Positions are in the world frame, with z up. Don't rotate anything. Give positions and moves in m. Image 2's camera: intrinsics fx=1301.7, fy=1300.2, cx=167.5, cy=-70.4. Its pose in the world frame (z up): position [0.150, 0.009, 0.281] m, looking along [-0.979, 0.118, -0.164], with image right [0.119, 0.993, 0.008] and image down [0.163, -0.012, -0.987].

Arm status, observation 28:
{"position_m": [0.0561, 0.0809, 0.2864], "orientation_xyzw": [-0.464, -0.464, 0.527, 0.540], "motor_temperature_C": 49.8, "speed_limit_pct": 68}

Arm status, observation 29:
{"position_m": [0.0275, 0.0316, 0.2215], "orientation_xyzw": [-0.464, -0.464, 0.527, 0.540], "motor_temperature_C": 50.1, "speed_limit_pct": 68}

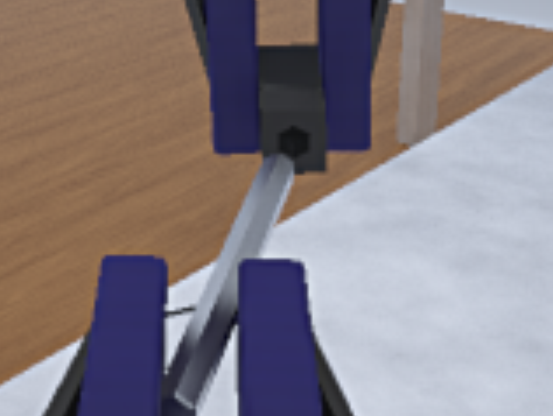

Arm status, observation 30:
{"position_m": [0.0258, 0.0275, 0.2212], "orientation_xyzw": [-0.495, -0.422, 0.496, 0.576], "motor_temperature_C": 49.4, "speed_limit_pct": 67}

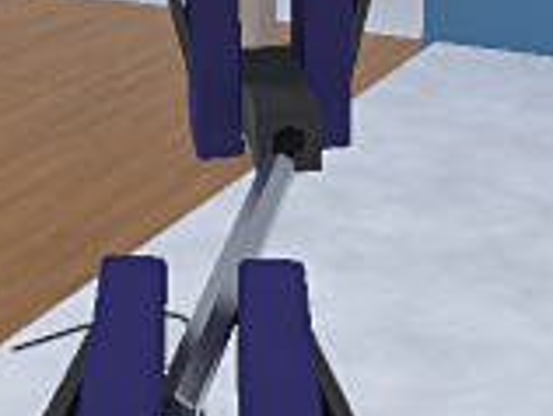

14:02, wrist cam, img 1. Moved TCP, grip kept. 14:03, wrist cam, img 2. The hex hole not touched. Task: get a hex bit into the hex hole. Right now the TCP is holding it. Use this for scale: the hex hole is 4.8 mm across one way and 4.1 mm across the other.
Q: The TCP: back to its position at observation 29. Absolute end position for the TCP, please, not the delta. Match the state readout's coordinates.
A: [0.0275, 0.0316, 0.2215]
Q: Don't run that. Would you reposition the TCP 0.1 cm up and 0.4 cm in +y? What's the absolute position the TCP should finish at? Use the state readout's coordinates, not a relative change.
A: [0.0258, 0.0315, 0.2222]
